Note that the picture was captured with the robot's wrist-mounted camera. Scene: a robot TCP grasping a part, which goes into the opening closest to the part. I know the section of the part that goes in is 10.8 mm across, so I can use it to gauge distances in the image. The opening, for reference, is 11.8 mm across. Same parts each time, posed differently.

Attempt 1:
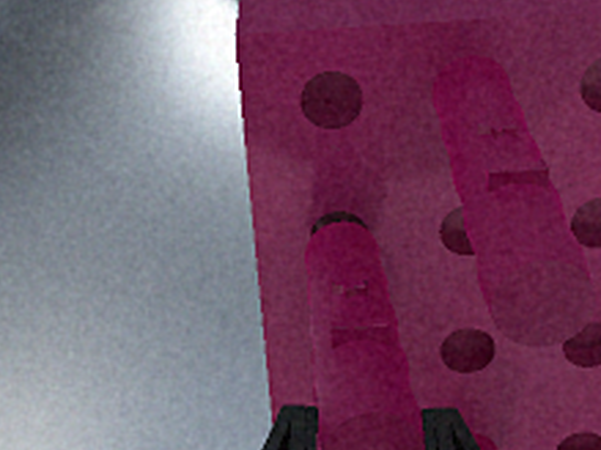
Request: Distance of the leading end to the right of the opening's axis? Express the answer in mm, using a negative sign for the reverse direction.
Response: +0.2
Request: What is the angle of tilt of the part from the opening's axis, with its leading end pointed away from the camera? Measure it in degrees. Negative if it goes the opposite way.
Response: +9
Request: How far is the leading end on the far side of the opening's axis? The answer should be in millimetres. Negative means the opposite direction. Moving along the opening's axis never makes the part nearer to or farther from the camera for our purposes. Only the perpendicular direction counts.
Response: +0.4
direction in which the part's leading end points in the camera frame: [-0.02, -0.35, 0.94]
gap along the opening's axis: 2.3 mm

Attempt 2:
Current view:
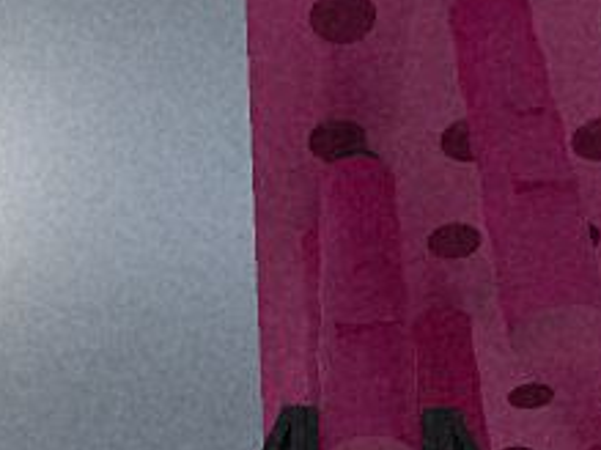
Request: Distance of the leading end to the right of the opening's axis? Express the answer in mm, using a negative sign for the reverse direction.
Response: +3.3
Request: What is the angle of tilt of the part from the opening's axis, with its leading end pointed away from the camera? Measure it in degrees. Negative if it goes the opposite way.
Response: +13
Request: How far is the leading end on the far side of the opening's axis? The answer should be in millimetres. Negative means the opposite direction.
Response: +0.7
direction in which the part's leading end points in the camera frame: [0.03, -0.56, 0.83]
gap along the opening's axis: 7.9 mm

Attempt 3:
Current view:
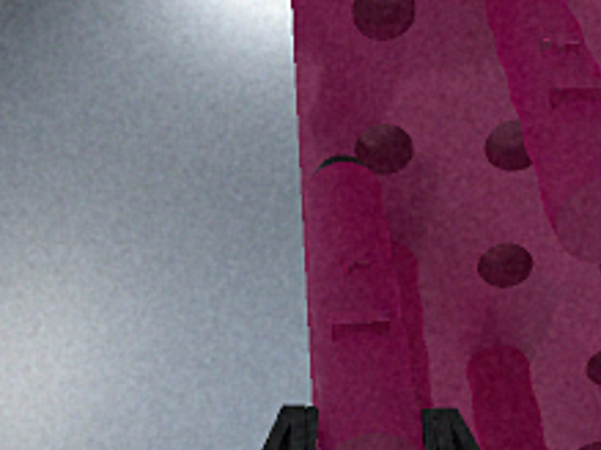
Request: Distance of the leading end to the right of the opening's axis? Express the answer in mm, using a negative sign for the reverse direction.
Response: -8.6
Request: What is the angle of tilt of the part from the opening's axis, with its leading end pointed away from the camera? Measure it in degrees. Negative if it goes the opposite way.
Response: +1
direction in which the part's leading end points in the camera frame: [-0.02, -0.54, 0.84]
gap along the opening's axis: 10.8 mm
